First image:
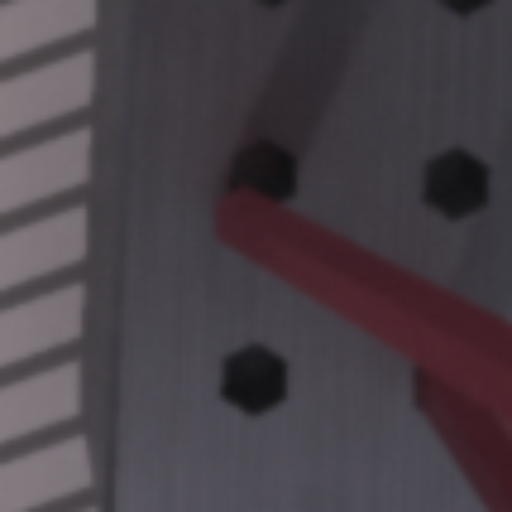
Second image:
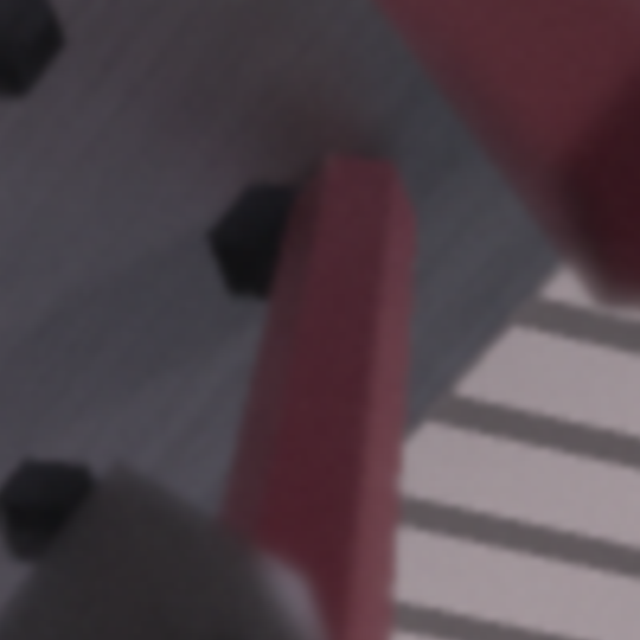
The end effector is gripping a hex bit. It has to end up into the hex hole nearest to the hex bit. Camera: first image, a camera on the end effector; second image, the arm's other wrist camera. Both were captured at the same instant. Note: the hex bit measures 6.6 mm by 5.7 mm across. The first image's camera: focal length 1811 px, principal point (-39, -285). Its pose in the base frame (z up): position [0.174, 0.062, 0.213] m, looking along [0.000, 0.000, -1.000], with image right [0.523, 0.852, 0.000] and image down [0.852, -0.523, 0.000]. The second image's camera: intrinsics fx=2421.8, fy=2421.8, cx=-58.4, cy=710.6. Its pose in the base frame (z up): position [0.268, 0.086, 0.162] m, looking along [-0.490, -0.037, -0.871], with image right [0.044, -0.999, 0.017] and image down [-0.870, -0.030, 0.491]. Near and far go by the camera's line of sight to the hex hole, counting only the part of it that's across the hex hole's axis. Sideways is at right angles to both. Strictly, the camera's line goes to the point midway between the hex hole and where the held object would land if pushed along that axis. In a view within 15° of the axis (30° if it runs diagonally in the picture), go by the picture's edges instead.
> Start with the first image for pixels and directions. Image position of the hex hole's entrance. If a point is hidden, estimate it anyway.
(263, 175)
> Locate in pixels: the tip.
(241, 219)
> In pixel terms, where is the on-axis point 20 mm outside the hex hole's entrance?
(302, 234)
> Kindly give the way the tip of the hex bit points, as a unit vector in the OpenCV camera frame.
[-0.20, 0.07, 0.98]
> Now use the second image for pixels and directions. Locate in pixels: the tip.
(354, 209)
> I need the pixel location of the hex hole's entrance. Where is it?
(273, 243)
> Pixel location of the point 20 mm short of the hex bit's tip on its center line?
(338, 322)
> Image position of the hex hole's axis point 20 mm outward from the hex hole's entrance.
(332, 382)
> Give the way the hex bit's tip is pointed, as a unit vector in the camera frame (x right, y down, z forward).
[0.19, -0.44, 0.88]
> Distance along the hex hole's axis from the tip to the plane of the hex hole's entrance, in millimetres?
1 mm
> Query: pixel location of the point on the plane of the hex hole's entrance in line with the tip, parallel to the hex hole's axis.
(352, 205)
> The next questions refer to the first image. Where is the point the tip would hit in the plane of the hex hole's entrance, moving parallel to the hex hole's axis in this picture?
(240, 216)
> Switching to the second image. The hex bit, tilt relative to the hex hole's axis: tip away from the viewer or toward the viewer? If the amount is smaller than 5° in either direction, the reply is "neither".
away
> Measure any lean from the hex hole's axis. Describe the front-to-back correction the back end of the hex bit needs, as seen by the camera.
Leaning away from the camera
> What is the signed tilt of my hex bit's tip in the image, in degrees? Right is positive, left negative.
9.0°
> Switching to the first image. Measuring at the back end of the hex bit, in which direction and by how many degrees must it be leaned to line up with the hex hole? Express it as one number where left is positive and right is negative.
+11.9°
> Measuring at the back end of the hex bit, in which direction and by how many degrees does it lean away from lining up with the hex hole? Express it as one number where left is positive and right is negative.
-11.9°
